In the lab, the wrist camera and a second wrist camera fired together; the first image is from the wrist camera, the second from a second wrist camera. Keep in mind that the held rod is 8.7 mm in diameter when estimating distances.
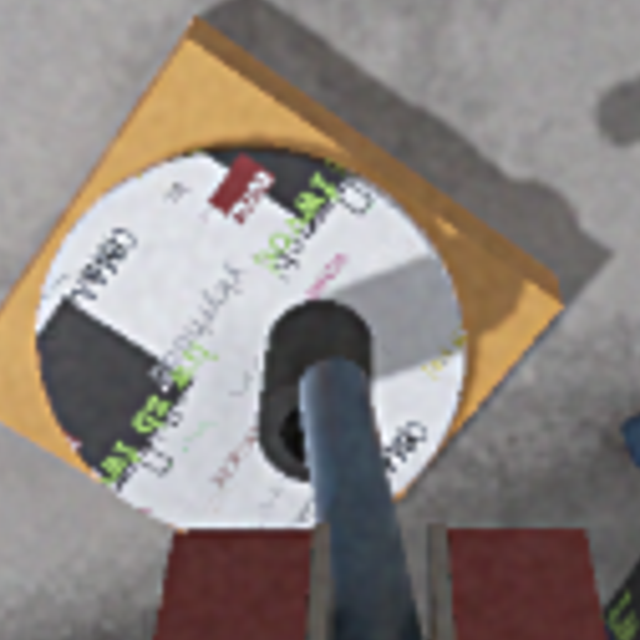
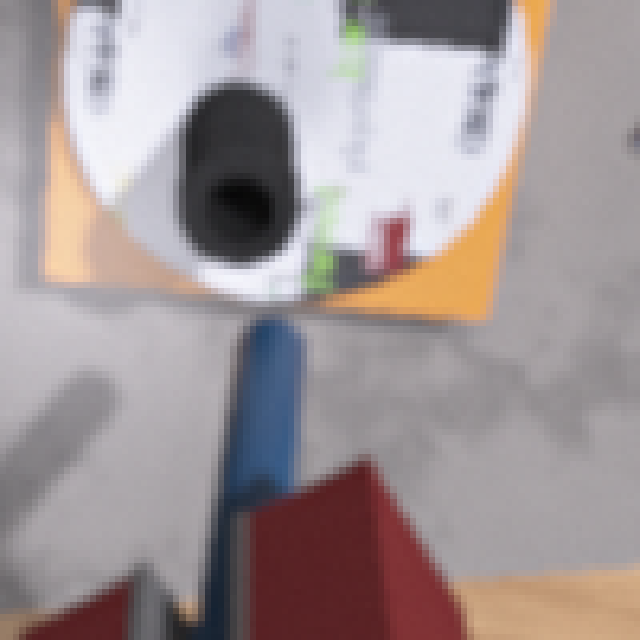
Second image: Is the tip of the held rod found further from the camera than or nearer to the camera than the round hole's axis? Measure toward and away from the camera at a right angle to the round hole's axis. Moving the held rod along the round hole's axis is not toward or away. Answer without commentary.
Further
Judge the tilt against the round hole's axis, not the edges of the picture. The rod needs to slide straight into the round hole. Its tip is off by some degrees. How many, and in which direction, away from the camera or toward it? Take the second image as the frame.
3 degrees, toward the camera.
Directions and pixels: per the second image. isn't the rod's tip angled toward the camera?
yes
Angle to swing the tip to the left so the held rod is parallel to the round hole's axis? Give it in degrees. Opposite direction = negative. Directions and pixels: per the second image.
5
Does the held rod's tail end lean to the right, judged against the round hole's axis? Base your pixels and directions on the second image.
No
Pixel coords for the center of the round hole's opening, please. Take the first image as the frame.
(315, 433)
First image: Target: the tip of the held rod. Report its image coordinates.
(334, 387)
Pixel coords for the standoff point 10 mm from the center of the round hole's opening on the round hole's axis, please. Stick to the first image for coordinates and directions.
(312, 470)
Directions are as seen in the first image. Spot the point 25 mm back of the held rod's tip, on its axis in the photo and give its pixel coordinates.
(351, 487)
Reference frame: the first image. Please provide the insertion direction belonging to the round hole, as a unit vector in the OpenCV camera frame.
[-0.02, -0.53, 0.85]
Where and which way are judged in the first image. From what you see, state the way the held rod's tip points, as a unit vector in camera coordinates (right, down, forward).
[-0.11, -0.53, 0.84]
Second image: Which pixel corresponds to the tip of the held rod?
(271, 345)
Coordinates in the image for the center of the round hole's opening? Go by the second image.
(239, 210)
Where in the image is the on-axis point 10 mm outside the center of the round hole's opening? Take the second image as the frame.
(240, 243)
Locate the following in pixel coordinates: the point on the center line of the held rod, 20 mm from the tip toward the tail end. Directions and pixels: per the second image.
(261, 433)
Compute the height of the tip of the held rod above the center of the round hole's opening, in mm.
12.0 mm
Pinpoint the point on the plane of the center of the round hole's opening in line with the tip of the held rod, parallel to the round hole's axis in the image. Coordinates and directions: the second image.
(269, 303)
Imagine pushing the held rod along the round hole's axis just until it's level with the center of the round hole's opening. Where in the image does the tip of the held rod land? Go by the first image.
(336, 346)
